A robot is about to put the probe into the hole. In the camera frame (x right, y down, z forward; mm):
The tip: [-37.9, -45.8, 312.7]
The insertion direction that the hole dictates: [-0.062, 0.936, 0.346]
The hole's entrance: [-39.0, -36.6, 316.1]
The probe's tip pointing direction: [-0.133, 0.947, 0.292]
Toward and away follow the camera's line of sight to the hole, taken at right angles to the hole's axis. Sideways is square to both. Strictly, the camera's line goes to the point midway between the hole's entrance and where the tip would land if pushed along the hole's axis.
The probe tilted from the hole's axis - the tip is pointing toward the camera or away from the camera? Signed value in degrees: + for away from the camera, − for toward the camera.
-3
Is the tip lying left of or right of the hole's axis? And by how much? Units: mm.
0.5 mm right
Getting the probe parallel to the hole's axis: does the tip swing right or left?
right
